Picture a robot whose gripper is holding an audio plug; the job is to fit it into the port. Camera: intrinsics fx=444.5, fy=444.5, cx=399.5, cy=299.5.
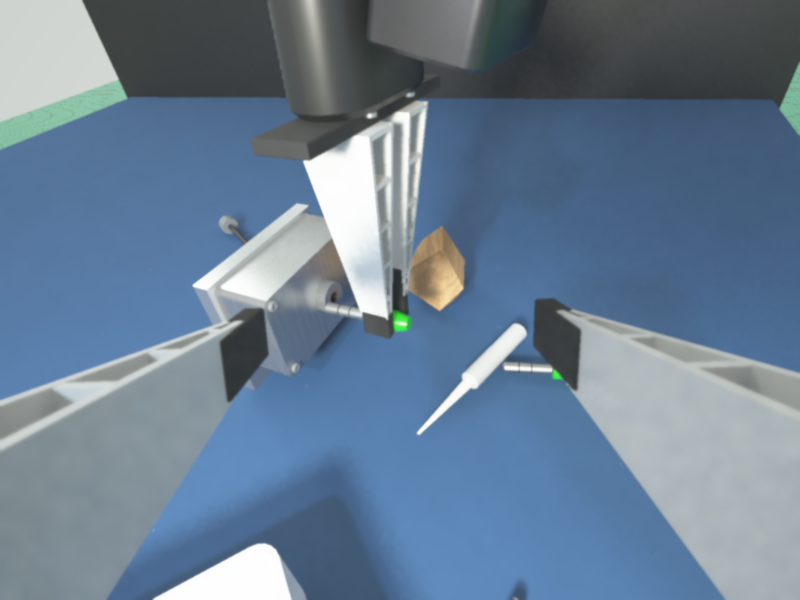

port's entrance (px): [333, 297]
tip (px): [327, 307]
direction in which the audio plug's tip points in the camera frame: [-0.91, -0.17, 0.38]
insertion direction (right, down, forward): [-0.89, -0.21, 0.39]
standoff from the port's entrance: 2 mm
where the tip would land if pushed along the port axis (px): [324, 306]
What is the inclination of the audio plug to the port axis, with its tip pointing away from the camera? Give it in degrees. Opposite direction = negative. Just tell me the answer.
-0.8
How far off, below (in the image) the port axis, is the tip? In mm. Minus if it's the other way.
7
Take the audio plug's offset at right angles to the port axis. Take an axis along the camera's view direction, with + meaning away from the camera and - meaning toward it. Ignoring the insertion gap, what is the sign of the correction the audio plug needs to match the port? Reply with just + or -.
+
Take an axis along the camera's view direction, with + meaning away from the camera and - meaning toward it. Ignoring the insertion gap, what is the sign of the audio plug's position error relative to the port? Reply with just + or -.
-
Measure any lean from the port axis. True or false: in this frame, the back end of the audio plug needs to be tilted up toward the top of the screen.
False
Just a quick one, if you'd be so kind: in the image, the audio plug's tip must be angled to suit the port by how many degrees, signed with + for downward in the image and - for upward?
-2.9°
